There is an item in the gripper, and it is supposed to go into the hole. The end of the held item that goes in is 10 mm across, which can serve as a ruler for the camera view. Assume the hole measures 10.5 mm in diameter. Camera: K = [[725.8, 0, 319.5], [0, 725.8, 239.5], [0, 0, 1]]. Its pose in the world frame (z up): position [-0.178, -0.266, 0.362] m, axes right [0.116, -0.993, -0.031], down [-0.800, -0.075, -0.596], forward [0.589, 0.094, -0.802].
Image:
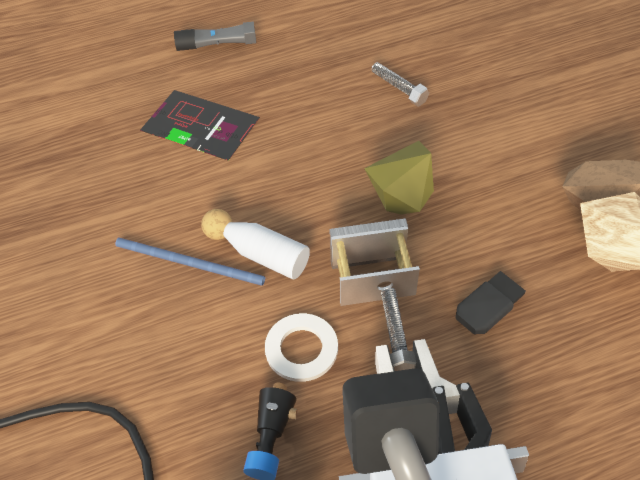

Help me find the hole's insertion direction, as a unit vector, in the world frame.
[0.96, 0.26, 0.00]

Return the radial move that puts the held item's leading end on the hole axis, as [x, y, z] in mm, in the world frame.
[-0.2, 0.7, -3.4]

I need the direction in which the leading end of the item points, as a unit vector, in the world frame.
[0.98, 0.22, -0.01]

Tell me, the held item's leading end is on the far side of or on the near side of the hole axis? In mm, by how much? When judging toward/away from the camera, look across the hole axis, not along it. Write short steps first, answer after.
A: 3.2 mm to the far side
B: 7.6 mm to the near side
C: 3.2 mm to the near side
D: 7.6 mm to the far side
Leading end at (388, 291), hole at (384, 285)
Gap along the axis ≈ 6.9 mm
Pushed straight in, it lands at (386, 283)
Its miss has a component of 2.6 px to the near side
Scale that way ≈ 0.8 px/mm
Offset = 2.6 / 0.8 = 3.2 mm
=> C

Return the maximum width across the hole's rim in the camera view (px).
16 px

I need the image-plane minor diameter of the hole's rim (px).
8 px

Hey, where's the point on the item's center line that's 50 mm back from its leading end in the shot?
(401, 359)

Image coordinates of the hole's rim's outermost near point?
(383, 281)

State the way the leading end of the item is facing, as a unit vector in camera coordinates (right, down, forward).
[-0.10, -0.79, 0.61]

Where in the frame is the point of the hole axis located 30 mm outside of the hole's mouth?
(394, 324)

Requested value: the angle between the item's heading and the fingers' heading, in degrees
7°

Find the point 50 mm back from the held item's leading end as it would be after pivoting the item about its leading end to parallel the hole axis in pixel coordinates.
(405, 359)
